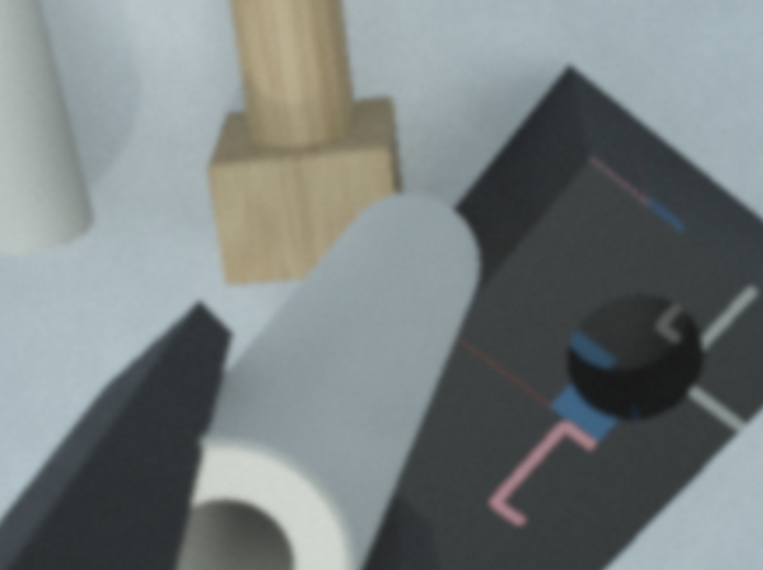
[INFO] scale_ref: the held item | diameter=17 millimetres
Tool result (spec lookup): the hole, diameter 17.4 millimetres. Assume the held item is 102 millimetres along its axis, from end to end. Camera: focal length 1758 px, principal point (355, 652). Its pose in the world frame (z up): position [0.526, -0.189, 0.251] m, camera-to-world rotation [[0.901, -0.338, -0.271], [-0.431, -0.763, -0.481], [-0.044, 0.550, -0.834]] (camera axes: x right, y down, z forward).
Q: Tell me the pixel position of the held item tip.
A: (408, 265)
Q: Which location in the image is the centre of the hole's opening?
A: (635, 358)
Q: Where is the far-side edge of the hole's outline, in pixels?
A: (639, 420)
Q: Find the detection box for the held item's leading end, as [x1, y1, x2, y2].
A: [339, 193, 478, 334]
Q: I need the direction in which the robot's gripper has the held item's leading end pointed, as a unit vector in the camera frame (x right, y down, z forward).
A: [0.15, -0.40, 0.91]
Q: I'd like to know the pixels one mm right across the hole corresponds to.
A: 8.0
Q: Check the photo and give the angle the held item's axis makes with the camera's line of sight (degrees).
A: 13°
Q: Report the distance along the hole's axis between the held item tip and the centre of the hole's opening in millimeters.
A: 5 mm
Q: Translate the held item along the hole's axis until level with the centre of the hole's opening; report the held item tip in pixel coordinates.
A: (409, 250)
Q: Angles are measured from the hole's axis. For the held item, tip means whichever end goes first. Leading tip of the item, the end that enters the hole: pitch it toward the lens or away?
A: Toward the lens
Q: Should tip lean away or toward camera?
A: toward
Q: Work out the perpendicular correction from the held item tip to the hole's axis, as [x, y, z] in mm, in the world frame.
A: [20.1, -25.0, 0.0]
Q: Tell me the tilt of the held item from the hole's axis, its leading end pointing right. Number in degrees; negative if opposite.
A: +5
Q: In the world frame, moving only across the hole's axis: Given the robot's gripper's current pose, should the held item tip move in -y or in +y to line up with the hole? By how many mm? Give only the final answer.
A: -y, 25 mm
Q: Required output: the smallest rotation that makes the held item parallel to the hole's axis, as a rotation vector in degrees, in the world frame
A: [11, 1, 0]
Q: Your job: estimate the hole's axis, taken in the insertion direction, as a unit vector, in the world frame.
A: [0.00, 0.00, -1.00]
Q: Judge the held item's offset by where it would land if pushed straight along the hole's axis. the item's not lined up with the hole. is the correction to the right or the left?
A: to the right
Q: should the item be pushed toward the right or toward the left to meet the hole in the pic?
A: toward the right
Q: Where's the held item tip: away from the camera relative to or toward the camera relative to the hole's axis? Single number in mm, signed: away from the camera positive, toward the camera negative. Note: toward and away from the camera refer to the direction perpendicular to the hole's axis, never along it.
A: -18
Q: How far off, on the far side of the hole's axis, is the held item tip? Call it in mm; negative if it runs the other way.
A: -18
